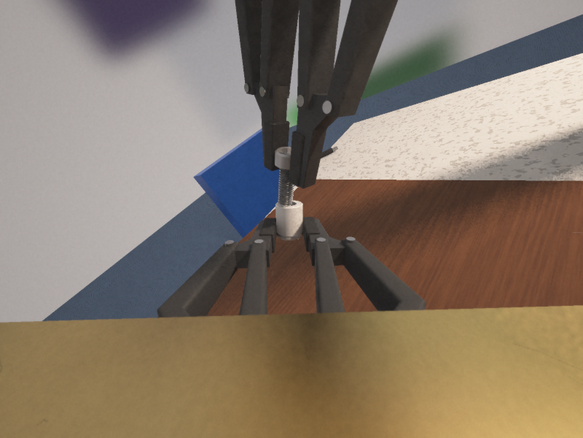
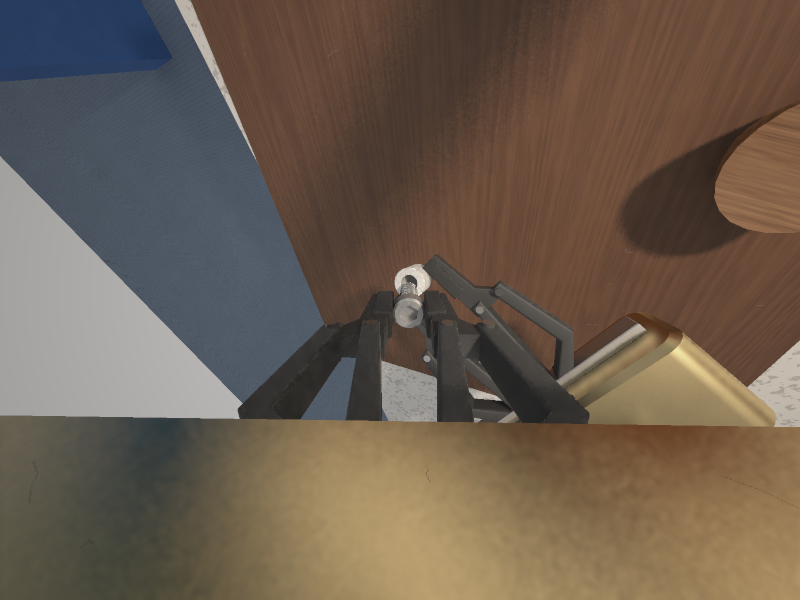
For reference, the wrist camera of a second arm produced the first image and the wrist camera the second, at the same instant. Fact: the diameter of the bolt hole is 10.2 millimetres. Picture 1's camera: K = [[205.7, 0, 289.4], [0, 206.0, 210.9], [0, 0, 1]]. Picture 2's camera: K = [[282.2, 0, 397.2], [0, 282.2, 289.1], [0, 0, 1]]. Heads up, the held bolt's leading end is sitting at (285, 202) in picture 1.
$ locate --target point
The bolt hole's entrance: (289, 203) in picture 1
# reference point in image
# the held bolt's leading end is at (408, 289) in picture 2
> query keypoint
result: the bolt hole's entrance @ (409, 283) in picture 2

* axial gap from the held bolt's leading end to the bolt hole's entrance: 1.5 mm
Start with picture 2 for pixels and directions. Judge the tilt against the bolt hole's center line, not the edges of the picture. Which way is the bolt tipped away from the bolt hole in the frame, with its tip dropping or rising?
rising
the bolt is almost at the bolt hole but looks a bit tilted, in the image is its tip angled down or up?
its tip is angled up.
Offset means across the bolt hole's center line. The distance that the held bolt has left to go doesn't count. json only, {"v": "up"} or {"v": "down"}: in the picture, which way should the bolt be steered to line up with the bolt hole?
{"v": "up"}
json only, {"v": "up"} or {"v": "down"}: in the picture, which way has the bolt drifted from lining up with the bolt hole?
{"v": "down"}
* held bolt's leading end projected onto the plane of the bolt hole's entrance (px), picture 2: (409, 289)
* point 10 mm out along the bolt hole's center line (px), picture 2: (404, 286)
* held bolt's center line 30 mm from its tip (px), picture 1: (288, 159)
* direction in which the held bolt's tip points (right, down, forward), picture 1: [-0.07, 0.81, 0.58]
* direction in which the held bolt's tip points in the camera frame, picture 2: [0.04, -0.32, 0.95]
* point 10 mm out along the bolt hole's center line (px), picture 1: (288, 189)
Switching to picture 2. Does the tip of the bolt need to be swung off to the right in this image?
Yes.
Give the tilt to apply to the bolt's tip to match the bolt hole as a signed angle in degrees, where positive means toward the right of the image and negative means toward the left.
+16°
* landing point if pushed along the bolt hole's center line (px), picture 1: (285, 204)
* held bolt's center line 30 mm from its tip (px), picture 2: (408, 309)
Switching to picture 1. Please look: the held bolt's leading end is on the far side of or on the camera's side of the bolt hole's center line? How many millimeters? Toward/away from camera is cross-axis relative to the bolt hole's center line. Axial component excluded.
camera's side, 2.6 mm
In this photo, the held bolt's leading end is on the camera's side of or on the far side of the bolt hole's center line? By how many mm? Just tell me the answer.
camera's side, 2.6 mm
